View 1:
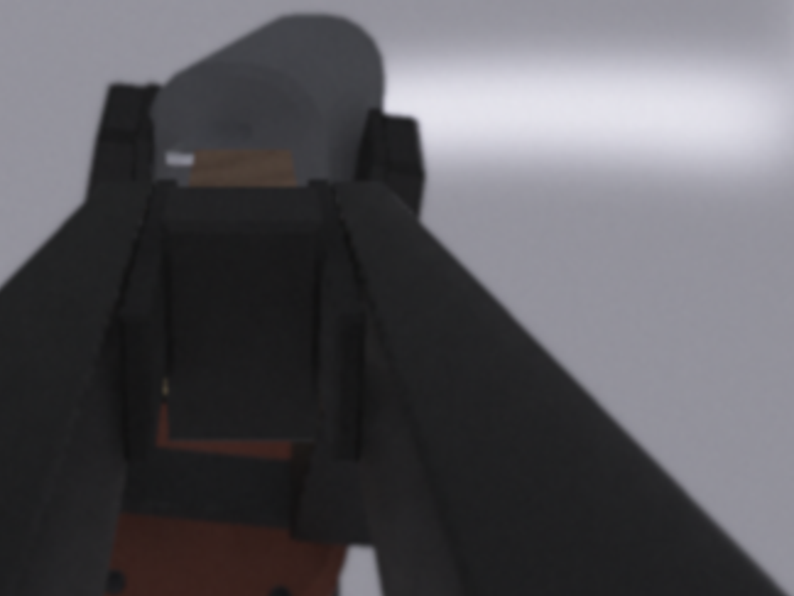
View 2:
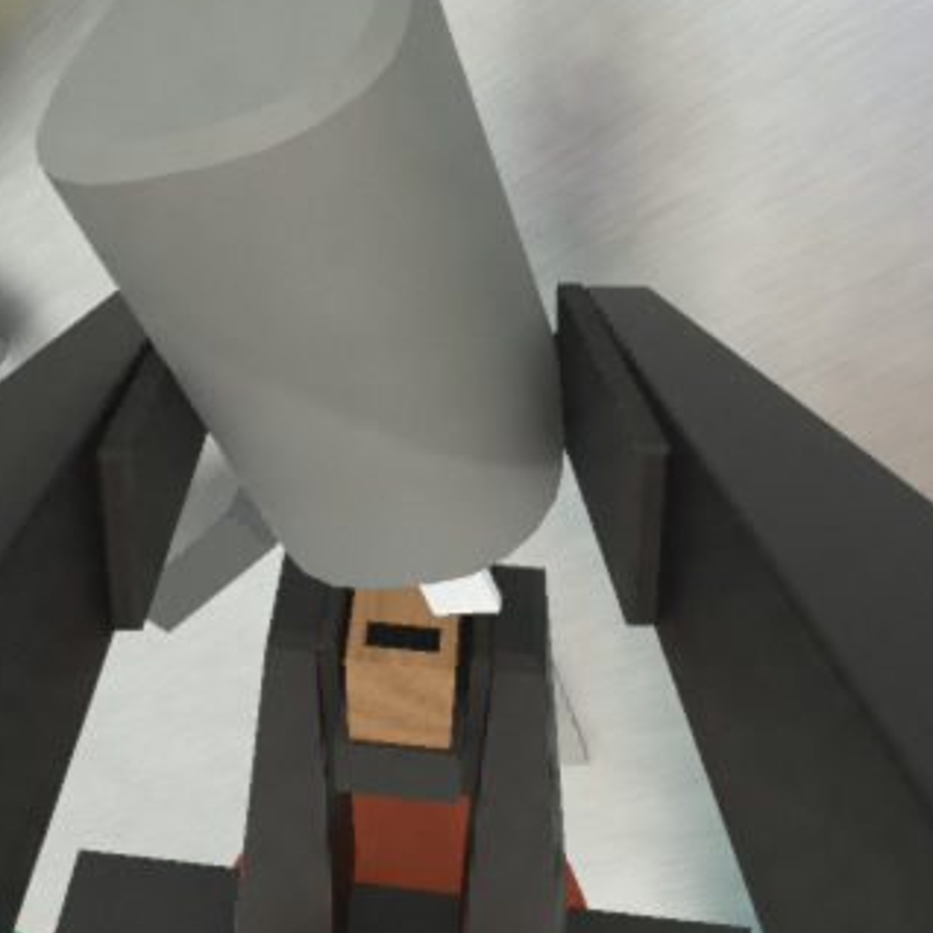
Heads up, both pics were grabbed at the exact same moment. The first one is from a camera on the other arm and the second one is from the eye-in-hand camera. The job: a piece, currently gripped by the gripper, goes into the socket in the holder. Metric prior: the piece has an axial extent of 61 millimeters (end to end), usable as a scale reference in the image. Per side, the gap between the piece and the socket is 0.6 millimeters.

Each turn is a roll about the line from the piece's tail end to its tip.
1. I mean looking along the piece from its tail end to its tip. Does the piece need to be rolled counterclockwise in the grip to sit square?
Yes
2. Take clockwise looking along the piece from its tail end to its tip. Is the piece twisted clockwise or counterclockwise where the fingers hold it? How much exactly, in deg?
9° clockwise
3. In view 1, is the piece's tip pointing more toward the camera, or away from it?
Toward
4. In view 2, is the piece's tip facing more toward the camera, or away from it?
Away
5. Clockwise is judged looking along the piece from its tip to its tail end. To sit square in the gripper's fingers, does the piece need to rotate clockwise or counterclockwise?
Clockwise
